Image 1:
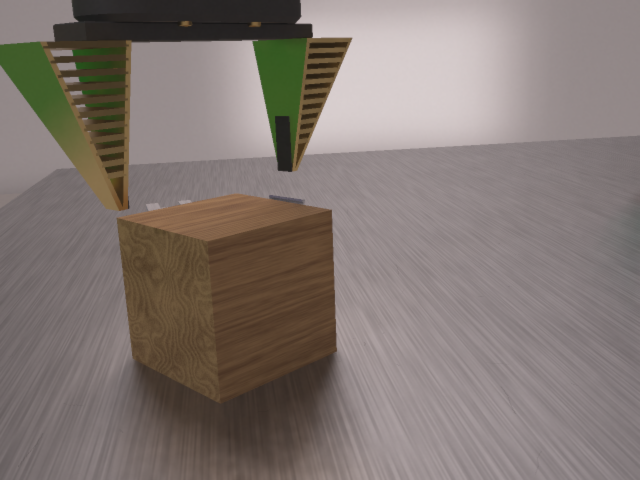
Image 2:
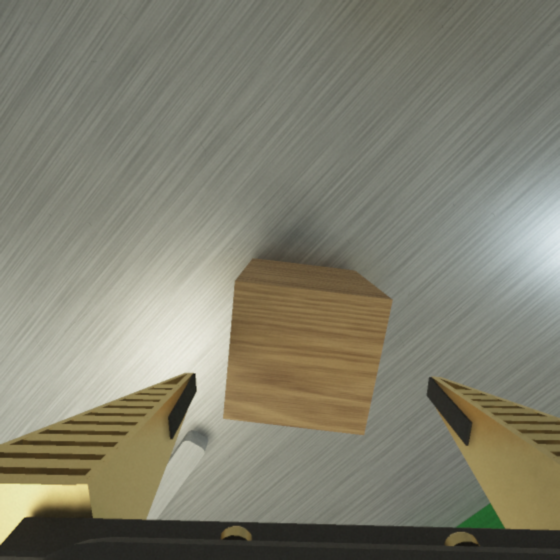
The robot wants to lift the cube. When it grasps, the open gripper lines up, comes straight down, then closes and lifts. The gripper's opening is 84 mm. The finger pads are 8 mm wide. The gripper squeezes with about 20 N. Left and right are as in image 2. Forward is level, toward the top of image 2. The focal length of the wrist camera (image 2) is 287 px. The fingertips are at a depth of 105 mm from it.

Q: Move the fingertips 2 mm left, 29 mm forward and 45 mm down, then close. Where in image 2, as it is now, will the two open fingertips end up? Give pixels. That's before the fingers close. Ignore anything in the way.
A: [216, 278] and [386, 280]

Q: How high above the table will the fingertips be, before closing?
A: 26 mm

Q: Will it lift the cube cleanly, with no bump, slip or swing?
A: Yes.

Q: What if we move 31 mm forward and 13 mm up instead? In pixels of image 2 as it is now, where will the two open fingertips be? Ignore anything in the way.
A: [176, 312] and [460, 315]

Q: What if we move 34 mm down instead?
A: [218, 341] and [392, 344]

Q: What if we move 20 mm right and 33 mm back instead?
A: [252, 460] and [469, 464]

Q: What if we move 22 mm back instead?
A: [200, 432] and [421, 437]
